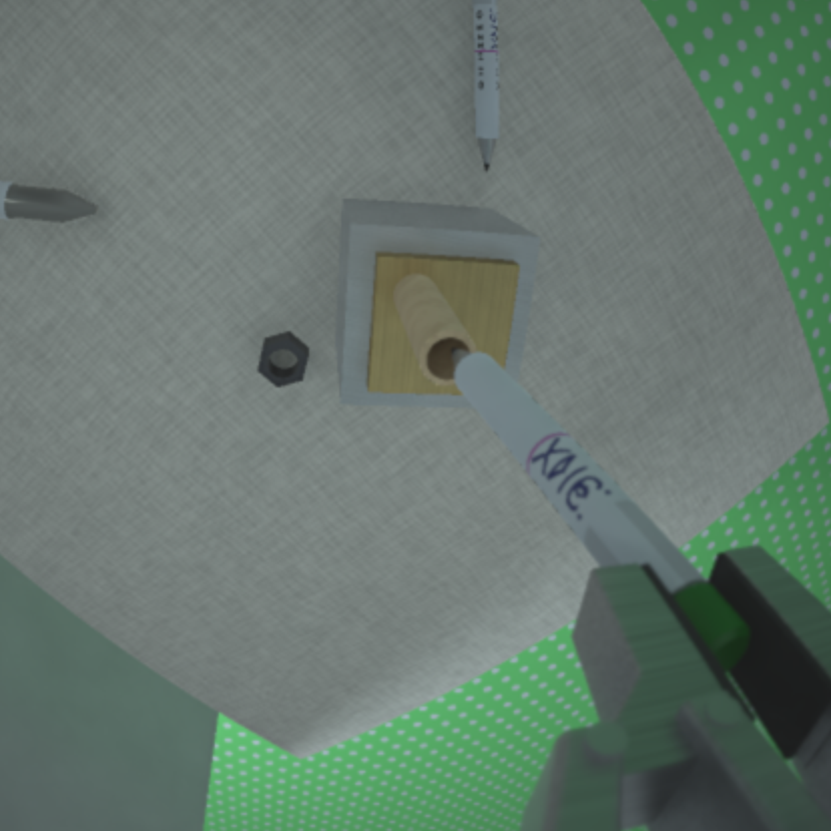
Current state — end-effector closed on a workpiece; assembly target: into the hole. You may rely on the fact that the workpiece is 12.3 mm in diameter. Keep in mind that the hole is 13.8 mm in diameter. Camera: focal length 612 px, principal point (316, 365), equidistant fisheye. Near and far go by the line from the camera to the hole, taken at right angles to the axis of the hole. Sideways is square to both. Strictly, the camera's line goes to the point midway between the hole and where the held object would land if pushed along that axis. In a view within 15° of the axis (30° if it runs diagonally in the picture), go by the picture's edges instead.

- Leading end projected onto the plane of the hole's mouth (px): (452, 349)
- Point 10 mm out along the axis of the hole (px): (455, 372)
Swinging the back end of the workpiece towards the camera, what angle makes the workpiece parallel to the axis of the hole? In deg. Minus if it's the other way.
+4
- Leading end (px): (452, 349)
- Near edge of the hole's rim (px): (438, 340)
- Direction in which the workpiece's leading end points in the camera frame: [-0.15, -0.39, 0.91]
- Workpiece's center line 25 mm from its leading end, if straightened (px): (472, 385)
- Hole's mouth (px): (448, 359)
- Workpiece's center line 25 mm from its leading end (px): (485, 384)
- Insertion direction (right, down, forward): [0.00, -0.39, 0.92]
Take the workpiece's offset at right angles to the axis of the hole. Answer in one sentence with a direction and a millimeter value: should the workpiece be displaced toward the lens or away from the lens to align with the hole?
It should be displaced 2.2 mm away from the lens.
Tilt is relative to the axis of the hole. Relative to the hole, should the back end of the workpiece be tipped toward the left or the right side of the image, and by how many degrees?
Toward the left side, 7 degrees
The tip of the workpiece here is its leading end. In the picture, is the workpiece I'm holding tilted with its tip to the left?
Yes
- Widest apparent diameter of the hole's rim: 46 px
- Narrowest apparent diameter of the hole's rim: 41 px
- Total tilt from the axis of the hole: 8 degrees
